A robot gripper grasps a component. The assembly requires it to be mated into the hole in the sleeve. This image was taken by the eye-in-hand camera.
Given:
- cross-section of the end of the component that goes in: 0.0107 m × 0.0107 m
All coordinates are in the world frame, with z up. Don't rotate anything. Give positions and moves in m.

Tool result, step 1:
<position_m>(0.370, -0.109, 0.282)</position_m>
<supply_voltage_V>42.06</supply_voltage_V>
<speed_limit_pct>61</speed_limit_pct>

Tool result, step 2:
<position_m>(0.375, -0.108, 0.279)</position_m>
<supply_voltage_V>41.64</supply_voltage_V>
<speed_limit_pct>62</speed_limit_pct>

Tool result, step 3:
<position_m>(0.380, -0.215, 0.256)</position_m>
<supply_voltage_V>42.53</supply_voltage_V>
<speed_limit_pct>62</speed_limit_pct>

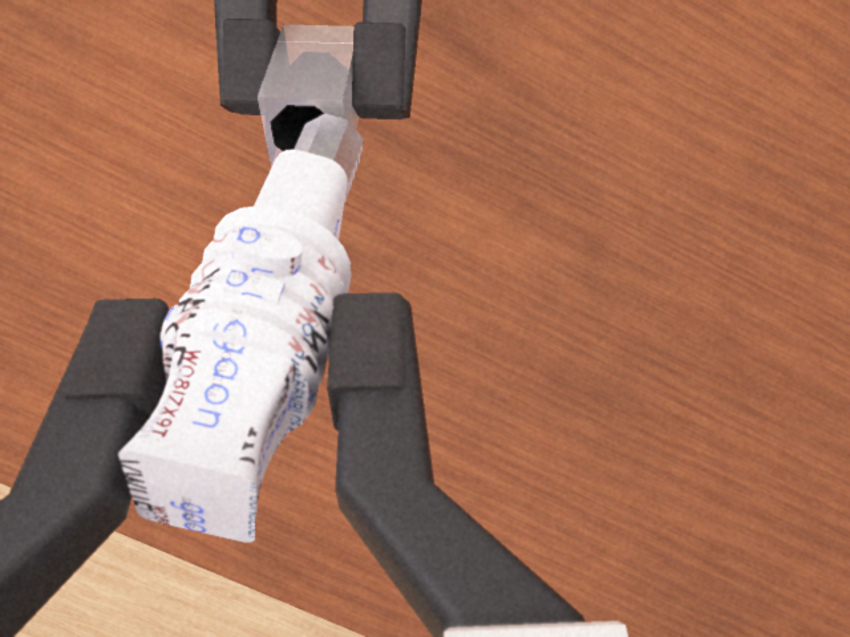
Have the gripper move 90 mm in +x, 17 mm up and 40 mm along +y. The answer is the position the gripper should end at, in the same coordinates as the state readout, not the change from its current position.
(0.470, -0.175, 0.273)
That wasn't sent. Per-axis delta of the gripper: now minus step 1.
(0.010, -0.106, -0.026)
